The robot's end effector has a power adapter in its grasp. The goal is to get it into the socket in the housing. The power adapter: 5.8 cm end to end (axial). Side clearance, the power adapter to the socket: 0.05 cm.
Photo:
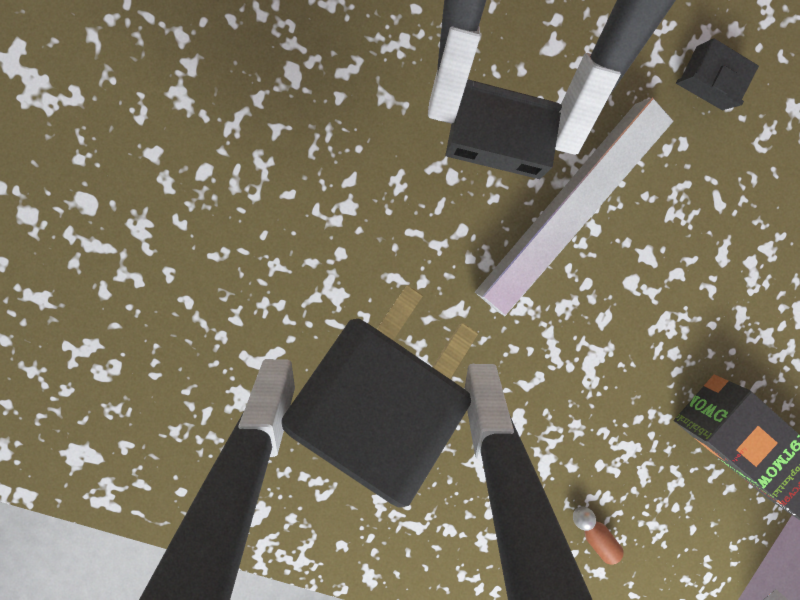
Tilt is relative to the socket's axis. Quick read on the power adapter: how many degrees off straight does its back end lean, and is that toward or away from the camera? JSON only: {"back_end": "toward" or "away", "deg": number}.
{"back_end": "toward", "deg": 6}
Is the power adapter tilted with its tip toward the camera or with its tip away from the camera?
It's tilted 6° with its tip away from the camera.
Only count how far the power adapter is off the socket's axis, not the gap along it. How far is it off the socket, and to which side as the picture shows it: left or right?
9.4 mm to the left
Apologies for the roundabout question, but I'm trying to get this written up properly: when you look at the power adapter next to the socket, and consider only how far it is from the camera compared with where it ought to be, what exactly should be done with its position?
Move it closer to the camera
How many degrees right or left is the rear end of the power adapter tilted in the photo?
22° left.
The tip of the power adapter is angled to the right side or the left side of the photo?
It is angled to the right side.
